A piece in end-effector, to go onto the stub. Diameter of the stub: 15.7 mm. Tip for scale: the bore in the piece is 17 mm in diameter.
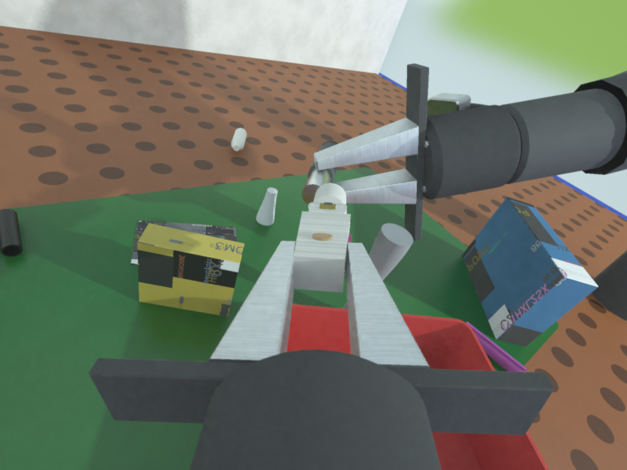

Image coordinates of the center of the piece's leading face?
(330, 197)

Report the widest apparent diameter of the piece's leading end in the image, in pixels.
31 px

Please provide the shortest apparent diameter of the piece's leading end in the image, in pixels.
28 px

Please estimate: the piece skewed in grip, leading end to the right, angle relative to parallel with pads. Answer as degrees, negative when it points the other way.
4

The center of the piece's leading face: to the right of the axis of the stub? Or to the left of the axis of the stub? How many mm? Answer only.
Right, 11 mm

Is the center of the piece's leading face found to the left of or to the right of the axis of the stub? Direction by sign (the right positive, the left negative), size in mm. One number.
11

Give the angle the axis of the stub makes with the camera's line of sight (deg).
26 deg

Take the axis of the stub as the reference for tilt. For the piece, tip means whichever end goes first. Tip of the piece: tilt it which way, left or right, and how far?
3° to the right

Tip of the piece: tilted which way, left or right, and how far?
3° to the left

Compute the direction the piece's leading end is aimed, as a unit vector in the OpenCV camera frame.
[0.10, -0.52, 0.85]

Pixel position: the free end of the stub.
(313, 195)

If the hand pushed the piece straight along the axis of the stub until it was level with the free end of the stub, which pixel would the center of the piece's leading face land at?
(330, 197)

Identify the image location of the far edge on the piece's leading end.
(325, 210)

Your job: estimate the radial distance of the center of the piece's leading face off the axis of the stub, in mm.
12 mm
